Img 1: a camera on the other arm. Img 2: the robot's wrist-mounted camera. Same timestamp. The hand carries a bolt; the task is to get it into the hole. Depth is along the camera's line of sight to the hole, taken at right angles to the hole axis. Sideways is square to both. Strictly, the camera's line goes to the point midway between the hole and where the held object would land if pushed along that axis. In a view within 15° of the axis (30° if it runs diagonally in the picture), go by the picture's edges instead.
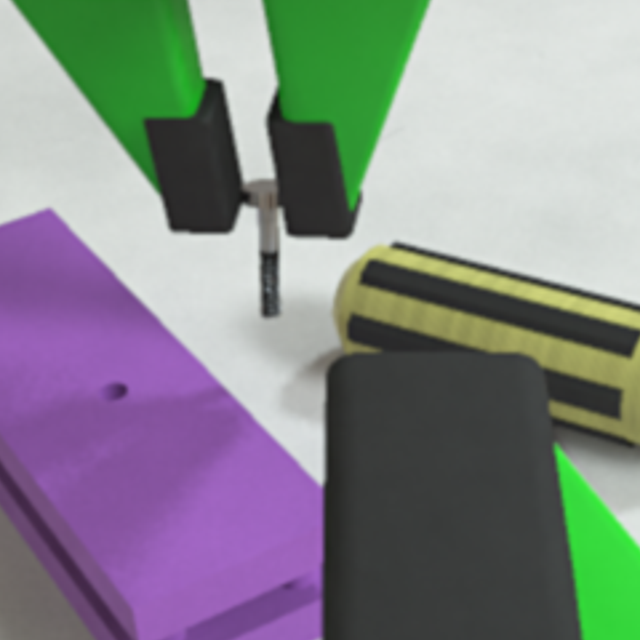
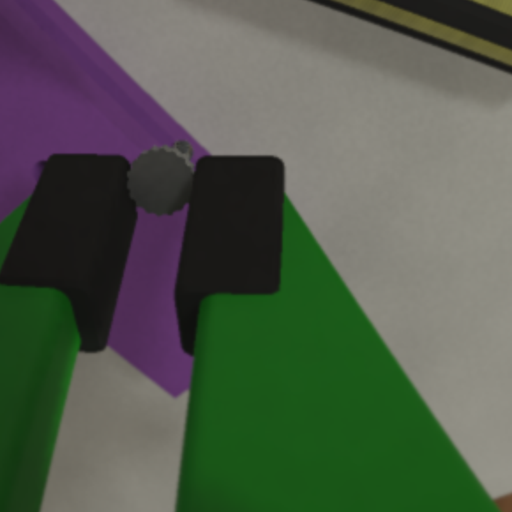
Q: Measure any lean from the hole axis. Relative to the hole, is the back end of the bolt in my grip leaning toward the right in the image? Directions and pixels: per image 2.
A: No
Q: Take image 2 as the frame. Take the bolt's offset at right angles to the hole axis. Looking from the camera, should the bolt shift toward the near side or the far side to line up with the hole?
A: Far side
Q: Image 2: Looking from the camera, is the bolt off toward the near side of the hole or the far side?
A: Near side
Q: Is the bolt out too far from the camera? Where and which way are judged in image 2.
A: No
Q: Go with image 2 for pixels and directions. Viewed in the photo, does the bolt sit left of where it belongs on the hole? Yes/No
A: No
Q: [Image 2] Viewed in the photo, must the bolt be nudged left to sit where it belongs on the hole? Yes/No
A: Yes
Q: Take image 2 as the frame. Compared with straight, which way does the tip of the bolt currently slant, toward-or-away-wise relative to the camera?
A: Away from the camera
